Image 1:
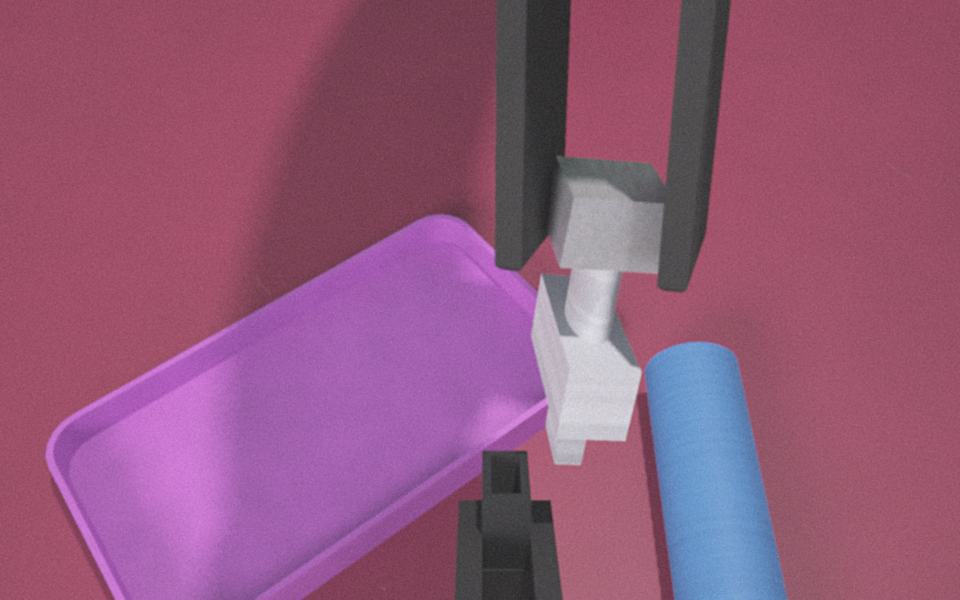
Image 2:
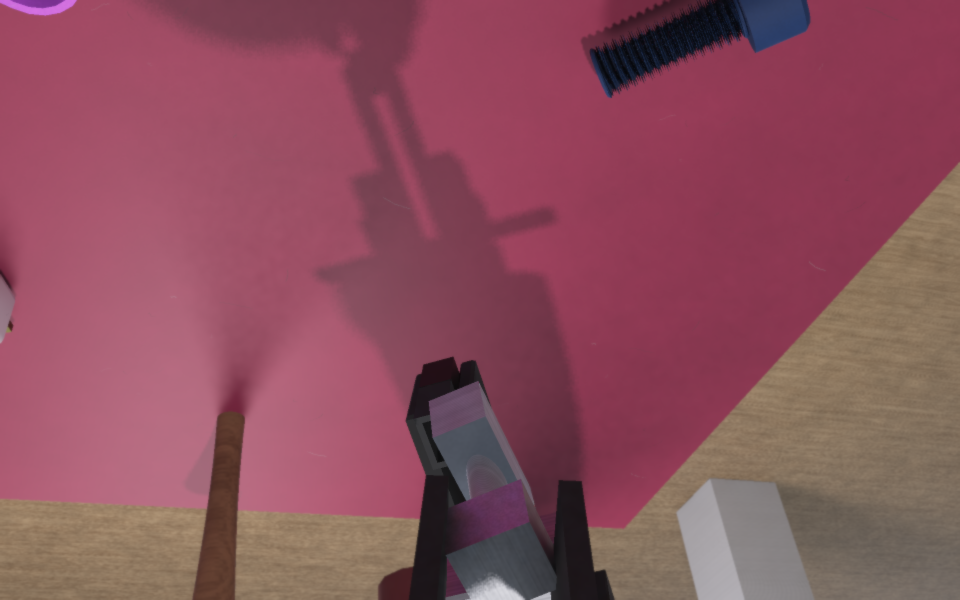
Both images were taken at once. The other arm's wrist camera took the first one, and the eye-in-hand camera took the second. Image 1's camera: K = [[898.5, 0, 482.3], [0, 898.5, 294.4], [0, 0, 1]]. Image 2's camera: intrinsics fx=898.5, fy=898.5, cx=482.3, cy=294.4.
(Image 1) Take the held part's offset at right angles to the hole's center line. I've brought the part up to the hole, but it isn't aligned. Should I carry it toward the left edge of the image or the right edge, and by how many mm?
The left edge, 8.5 mm
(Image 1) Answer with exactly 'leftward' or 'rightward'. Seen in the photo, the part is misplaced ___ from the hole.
rightward
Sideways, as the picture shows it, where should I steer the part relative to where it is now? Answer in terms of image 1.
Further left
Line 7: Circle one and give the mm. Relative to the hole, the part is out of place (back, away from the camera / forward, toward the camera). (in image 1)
Back, away from the camera, 5.9 mm
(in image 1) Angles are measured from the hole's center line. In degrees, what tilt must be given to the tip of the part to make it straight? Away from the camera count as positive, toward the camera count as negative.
-5°
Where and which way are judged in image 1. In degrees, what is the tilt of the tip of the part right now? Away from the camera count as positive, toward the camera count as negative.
+5°
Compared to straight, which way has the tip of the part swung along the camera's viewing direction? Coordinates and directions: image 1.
Away from the camera
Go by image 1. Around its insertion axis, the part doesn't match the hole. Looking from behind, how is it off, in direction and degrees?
Counter-clockwise by 5°
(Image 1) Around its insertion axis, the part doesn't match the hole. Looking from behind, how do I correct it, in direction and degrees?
Clockwise by 5°
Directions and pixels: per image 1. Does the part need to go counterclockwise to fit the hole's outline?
No
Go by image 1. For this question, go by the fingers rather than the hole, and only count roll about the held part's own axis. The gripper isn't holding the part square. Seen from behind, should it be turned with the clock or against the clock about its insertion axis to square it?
It should be turned with the clock.
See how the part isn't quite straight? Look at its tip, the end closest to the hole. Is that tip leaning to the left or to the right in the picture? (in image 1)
Left
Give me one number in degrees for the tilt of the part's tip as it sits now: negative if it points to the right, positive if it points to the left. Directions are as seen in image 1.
+7°
